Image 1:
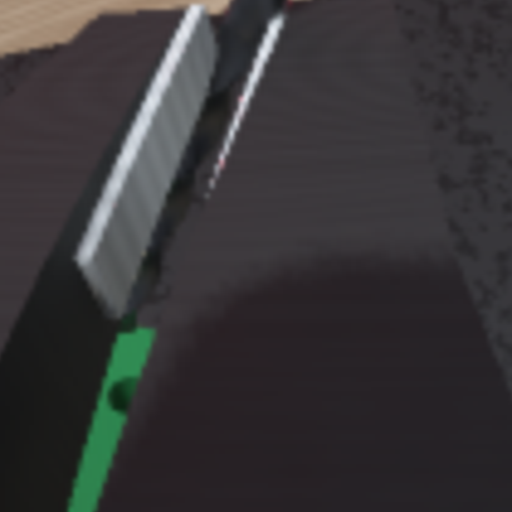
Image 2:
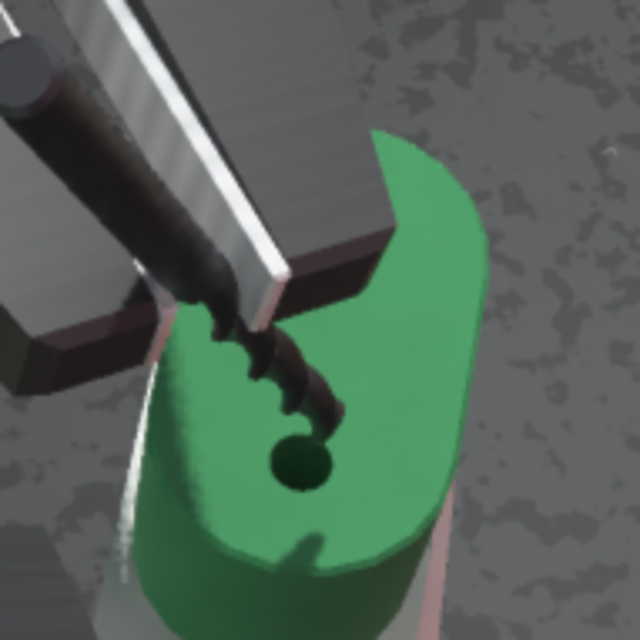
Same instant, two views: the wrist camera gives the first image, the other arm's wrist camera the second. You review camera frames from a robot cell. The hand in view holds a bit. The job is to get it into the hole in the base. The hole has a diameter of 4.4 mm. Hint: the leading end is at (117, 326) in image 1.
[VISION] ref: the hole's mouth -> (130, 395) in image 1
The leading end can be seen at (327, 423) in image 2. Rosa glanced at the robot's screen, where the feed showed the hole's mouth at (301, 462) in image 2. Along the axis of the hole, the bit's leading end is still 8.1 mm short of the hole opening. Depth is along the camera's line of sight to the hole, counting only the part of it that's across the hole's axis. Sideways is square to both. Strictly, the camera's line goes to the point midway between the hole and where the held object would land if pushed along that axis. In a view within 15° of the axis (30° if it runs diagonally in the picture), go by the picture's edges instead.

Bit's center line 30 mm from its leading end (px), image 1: (225, 70)
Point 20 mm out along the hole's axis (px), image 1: (90, 238)
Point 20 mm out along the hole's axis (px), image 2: (341, 315)
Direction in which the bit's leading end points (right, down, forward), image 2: [0.22, 0.14, 0.96]
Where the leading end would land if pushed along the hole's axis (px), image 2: (311, 477)
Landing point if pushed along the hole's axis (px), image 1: (132, 384)

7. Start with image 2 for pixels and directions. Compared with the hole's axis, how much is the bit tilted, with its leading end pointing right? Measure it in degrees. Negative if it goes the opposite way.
+15

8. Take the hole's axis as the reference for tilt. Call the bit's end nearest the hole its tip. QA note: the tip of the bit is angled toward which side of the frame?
Right

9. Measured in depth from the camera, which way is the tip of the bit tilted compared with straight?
Away from the camera

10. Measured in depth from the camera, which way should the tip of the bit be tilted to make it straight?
Toward the camera

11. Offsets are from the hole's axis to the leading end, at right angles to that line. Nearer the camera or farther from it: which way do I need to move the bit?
Farther from it.

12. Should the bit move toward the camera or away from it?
away

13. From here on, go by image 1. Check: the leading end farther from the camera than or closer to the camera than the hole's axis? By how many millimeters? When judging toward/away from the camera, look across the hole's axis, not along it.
Farther, 1.2 mm
